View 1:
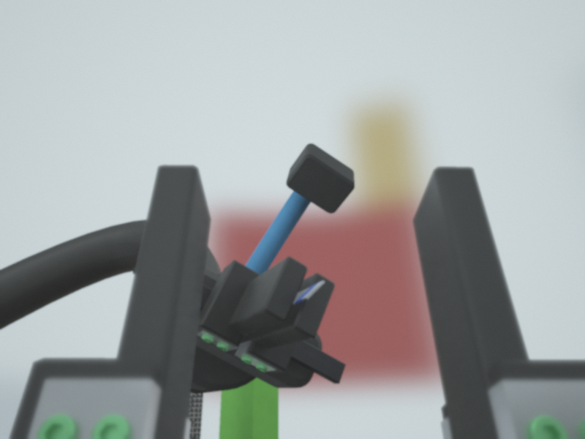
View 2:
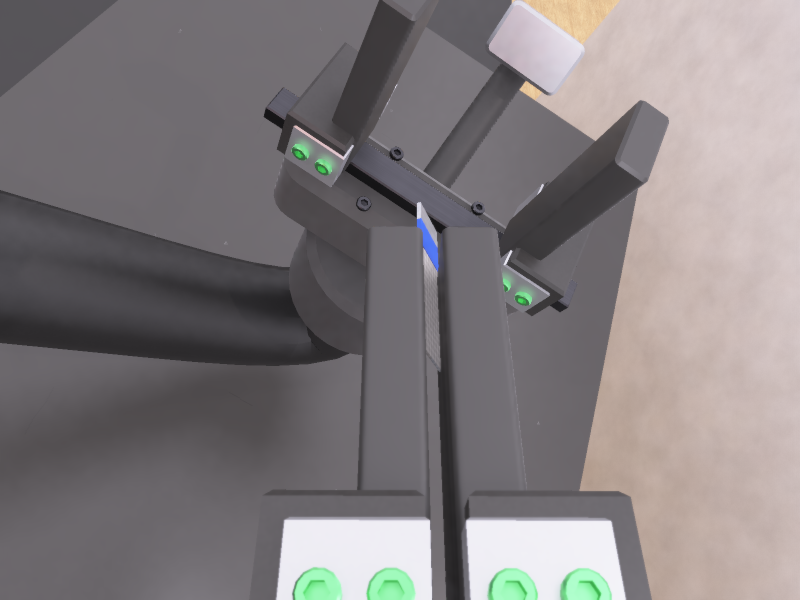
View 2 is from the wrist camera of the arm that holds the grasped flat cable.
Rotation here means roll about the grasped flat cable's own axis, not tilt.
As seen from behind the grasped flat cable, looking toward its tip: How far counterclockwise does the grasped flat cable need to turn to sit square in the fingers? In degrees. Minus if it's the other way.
-22
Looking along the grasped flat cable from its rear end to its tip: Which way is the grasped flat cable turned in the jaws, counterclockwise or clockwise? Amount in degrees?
22° counterclockwise
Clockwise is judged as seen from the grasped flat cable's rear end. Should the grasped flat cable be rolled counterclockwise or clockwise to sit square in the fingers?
clockwise
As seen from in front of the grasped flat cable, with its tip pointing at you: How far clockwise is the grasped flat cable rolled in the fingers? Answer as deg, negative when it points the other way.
22
